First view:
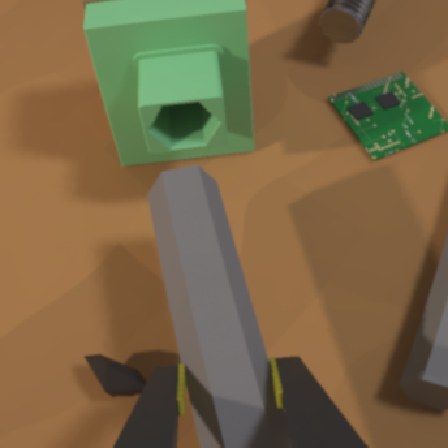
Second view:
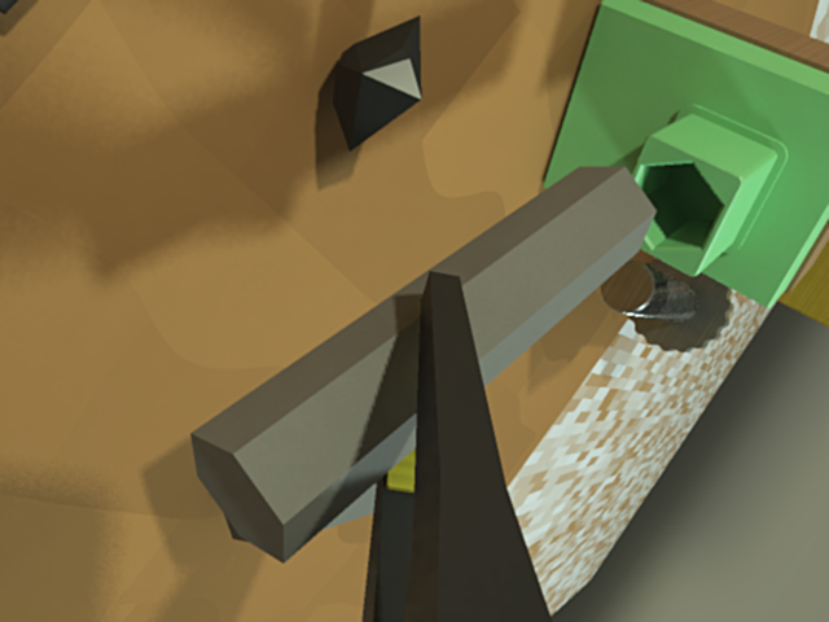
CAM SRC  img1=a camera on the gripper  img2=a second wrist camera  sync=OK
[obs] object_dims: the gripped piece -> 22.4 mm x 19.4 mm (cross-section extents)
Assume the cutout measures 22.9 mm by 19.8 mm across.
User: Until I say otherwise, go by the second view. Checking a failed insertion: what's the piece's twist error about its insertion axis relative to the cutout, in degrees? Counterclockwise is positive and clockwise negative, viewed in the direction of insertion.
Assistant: -2°

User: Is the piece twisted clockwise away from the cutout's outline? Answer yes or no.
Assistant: Yes

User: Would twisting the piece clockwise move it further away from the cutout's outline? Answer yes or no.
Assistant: Yes

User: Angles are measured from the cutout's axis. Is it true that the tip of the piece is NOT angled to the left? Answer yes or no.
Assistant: yes

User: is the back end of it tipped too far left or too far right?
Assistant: left

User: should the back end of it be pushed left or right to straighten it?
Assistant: right

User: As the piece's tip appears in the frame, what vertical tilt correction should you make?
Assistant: Tip tilted down

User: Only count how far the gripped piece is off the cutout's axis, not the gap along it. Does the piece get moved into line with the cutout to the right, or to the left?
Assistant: right

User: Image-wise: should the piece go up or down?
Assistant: Down
